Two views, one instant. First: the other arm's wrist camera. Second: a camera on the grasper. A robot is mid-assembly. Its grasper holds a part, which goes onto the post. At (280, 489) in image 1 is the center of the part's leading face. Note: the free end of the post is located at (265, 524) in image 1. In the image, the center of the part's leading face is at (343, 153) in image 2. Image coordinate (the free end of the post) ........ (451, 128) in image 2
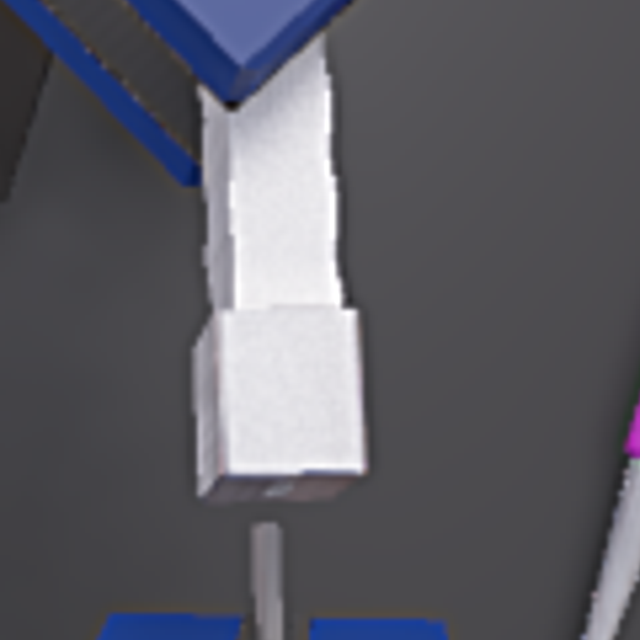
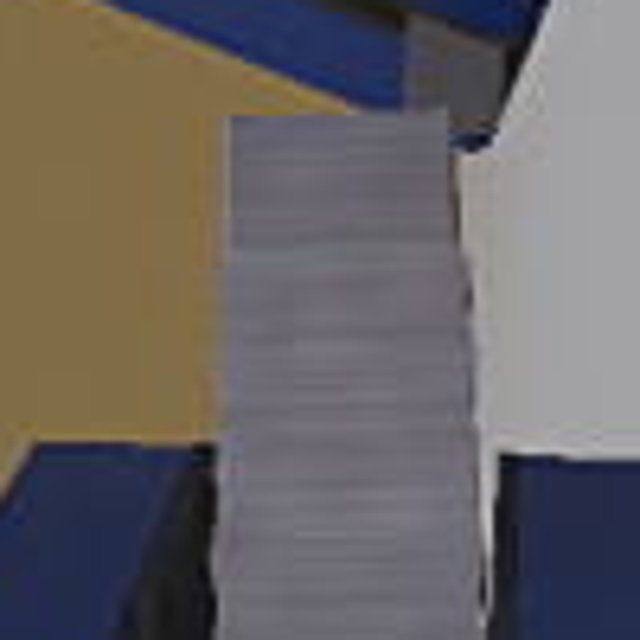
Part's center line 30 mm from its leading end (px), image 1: (261, 93)
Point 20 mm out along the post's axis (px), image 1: (255, 266)
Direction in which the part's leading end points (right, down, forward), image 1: [0.05, 0.99, -0.14]
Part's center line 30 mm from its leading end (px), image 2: (349, 519)
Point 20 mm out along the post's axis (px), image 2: (439, 361)
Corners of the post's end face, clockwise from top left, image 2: (402, 122), (499, 125), (499, 134), (402, 131)
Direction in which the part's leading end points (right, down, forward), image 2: [-0.04, -0.83, 0.56]
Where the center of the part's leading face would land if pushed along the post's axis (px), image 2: (345, 127)
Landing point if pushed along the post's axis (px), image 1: (281, 521)
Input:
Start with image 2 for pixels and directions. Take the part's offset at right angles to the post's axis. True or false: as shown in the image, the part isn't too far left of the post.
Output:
False
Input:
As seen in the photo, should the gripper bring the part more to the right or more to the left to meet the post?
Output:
It should bring it more to the right.
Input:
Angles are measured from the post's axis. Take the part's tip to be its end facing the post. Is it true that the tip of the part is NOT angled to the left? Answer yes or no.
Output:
no
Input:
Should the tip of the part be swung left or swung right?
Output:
It should be swung right.
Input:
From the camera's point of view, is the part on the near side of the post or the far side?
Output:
The far side.
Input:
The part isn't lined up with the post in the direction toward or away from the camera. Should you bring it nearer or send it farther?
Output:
Nearer
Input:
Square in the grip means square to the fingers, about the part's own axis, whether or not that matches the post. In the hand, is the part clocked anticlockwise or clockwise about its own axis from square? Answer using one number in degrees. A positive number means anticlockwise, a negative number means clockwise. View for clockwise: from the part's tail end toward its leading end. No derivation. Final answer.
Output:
0
